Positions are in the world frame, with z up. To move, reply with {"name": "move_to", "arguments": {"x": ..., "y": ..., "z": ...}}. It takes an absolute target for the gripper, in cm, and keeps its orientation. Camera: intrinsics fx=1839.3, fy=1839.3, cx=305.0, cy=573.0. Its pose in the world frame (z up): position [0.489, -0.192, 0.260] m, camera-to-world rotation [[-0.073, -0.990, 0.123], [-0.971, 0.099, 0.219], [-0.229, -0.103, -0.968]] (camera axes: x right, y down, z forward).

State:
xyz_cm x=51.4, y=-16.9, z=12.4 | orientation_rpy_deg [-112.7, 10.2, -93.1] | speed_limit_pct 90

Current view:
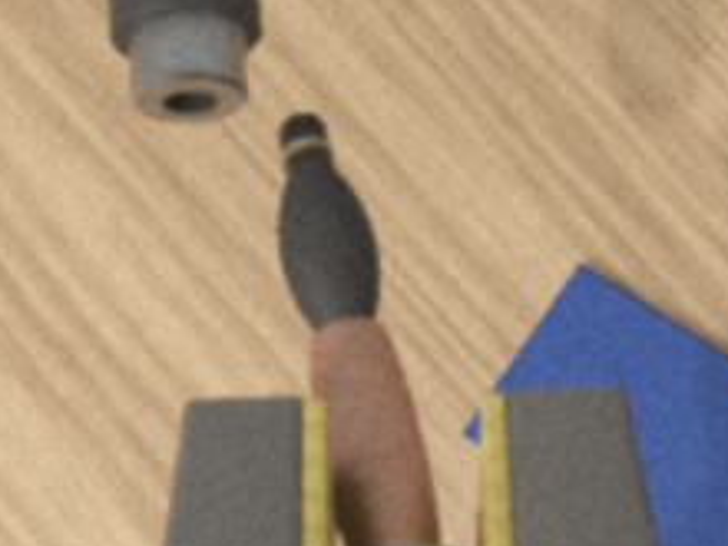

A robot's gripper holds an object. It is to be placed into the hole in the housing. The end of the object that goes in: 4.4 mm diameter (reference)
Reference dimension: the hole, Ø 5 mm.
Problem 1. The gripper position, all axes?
x=51.4, y=-16.9, z=12.4

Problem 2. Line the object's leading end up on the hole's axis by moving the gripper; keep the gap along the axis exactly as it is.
{"name": "move_to", "arguments": {"x": 51.4, "y": -16.0, "z": 12.5}}

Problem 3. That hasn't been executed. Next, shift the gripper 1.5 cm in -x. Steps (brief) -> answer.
Now at x=51.4, y=-16.9, z=12.4
Move by x=-1.5, y=0.0, z=0.0
x: 51.4 - 1.5 = 49.9
y: -16.9 + 0.0 = -16.9
z: 12.4 + 0.0 = 12.4
=> {"name": "move_to", "arguments": {"x": 49.9, "y": -16.9, "z": 12.4}}
